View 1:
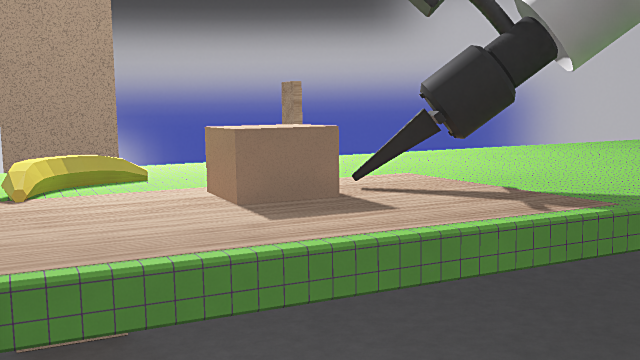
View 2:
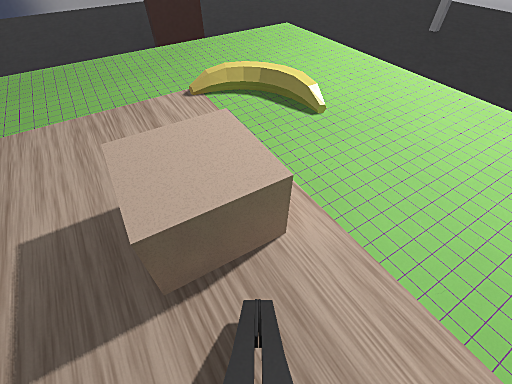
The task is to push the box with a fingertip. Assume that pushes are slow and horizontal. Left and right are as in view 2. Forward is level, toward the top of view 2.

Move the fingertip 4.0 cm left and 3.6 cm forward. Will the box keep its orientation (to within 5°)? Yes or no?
No

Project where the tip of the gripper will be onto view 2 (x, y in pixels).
[193, 244]

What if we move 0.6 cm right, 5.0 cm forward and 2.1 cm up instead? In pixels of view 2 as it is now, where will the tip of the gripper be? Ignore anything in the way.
[267, 206]
